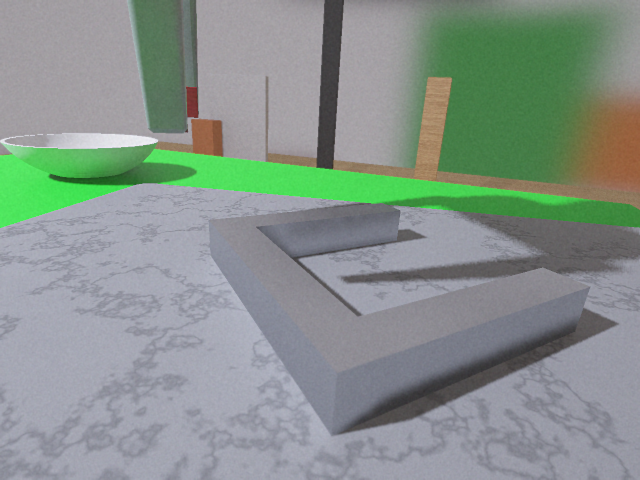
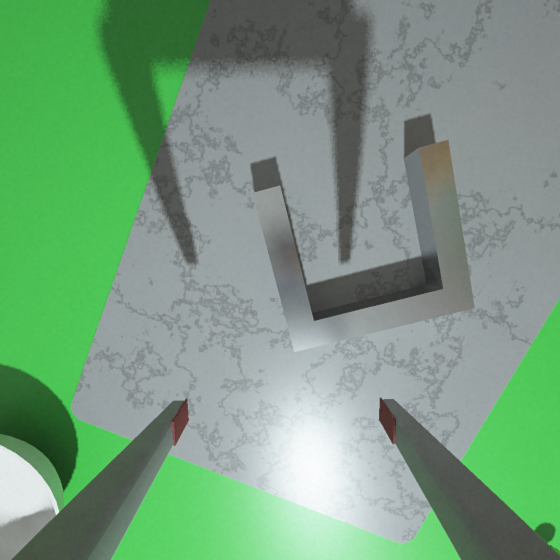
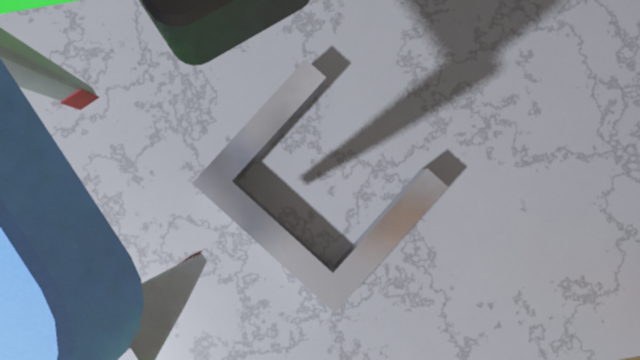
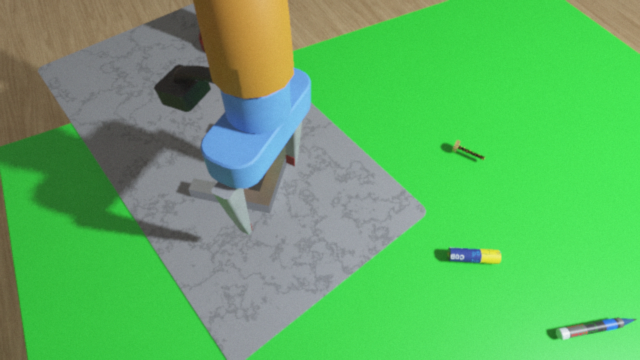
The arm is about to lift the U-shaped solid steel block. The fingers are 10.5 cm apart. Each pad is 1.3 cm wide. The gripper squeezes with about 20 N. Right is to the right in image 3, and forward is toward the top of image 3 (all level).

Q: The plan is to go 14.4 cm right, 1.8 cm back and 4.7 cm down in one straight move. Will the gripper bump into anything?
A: No
